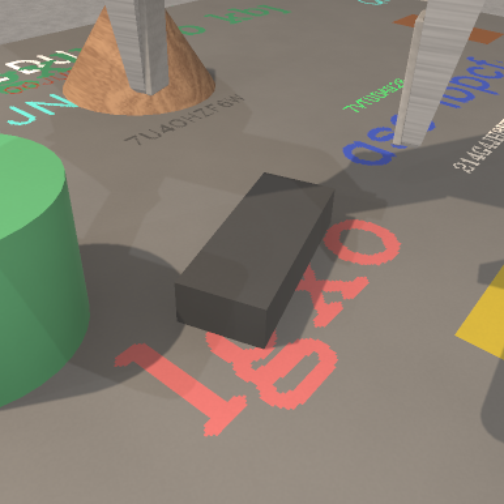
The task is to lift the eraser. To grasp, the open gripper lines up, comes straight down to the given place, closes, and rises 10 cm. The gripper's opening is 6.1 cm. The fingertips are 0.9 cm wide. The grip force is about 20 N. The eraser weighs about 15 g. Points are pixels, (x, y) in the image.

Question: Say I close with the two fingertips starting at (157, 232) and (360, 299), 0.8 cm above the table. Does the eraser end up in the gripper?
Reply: Yes.
